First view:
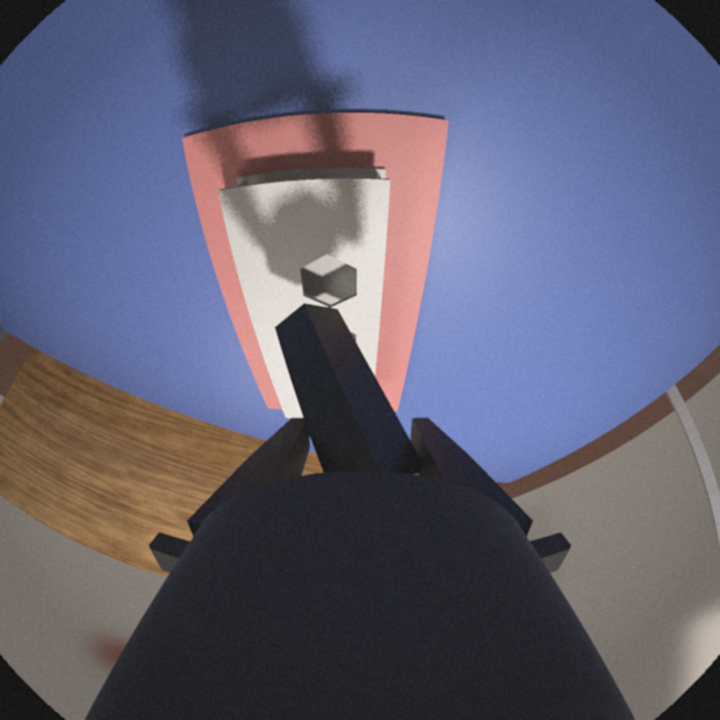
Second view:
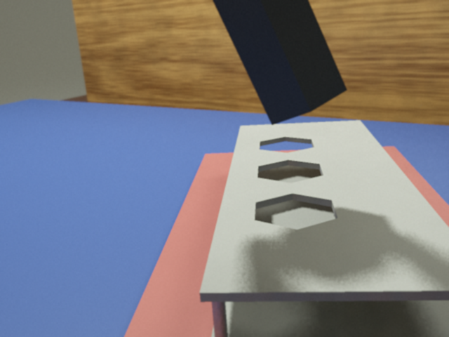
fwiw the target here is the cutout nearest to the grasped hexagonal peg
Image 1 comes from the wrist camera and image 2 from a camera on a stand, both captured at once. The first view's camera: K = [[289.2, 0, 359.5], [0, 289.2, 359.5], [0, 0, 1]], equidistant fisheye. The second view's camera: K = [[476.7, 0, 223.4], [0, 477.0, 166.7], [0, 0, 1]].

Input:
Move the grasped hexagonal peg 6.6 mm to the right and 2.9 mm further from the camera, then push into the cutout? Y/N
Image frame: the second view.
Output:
No. That move goes the wrong way. Swing the grasped hexagonal peg's tail end 23° to the right, pivoting on its leading end. Shift the grasped hexagonal peg 6.6 mm to the left and 2.9 mm further from the camera. Then push it straight in.
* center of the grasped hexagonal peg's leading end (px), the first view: (308, 331)
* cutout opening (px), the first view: (328, 282)
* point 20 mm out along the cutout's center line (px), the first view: (326, 300)
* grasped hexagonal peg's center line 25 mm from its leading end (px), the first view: (323, 365)
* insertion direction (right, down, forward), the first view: [0.00, -0.76, 0.66]
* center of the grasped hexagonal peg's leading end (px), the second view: (307, 104)
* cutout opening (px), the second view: (294, 209)
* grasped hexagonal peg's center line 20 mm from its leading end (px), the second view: (287, 62)
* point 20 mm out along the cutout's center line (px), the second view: (293, 169)
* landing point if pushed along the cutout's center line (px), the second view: (308, 212)
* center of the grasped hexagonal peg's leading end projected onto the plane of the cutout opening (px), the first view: (318, 278)
